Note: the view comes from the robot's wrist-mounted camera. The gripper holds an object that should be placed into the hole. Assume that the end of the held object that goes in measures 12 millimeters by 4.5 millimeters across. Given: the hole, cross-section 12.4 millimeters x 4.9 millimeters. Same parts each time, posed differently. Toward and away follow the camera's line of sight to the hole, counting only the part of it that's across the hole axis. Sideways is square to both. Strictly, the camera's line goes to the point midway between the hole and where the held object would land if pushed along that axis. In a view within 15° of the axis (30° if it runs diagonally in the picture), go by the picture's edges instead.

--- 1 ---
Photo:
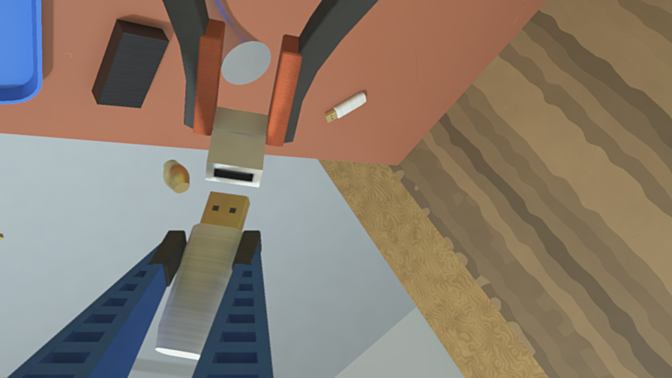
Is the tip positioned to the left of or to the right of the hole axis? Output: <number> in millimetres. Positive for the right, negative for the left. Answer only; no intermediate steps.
0.0

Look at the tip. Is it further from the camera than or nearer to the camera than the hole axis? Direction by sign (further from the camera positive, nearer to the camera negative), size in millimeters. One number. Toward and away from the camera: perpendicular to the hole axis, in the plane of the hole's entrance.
0.0
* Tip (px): (230, 196)

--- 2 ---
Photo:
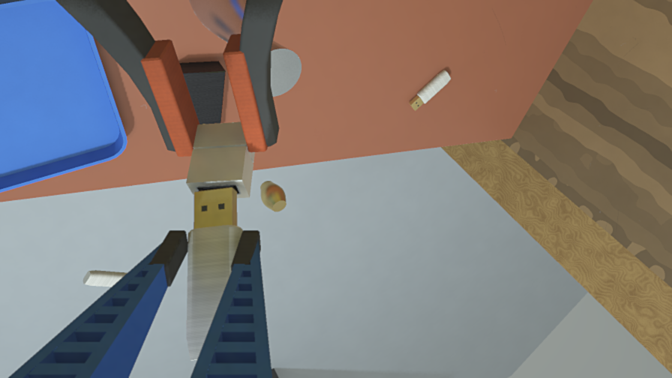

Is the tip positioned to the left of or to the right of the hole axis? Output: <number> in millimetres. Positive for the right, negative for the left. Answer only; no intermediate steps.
-0.8

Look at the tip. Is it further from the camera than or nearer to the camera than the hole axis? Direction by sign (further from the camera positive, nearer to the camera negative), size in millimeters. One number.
-2.1
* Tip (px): (215, 191)

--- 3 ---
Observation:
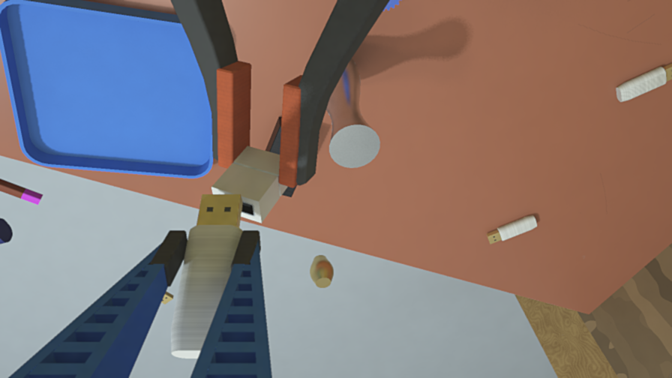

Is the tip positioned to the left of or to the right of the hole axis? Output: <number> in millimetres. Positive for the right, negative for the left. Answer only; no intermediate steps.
-4.9

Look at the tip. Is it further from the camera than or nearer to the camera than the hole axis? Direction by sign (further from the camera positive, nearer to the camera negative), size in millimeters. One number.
-4.4
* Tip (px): (222, 197)
